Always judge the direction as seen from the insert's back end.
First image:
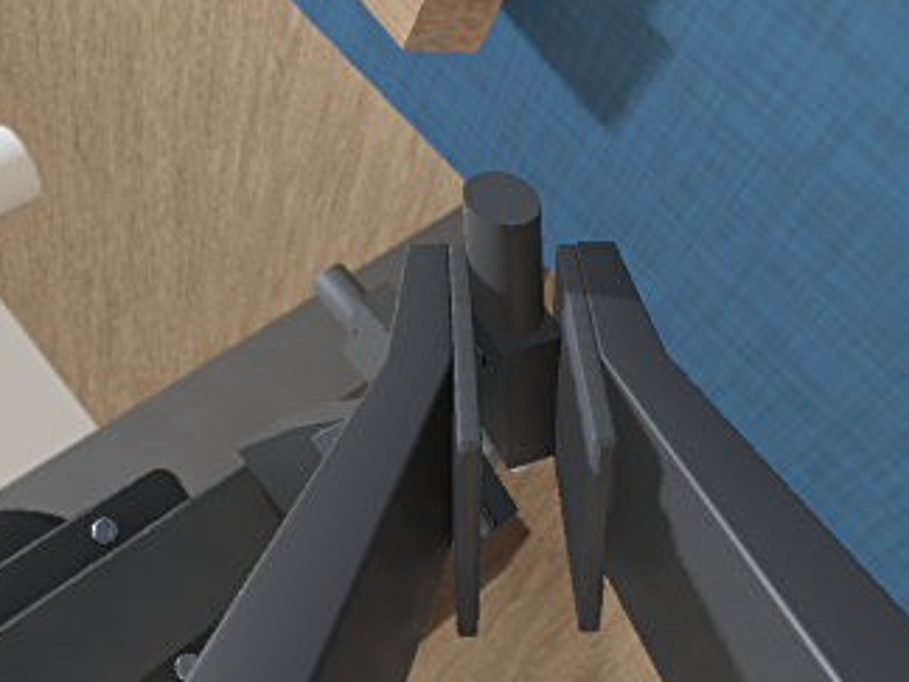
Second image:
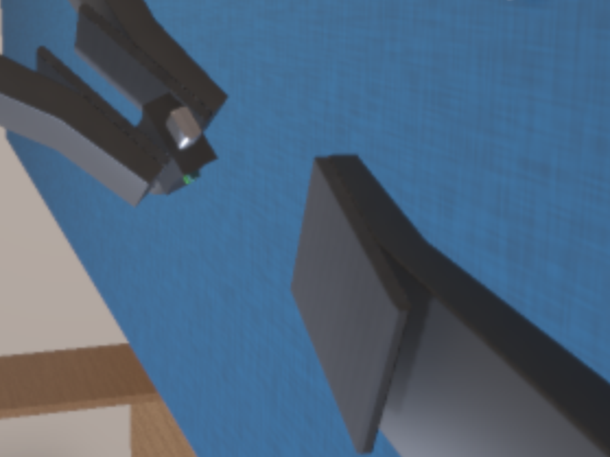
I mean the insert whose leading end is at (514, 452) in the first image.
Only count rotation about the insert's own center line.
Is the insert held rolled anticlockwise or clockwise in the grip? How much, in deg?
Anticlockwise, 19°

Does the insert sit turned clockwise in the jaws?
No
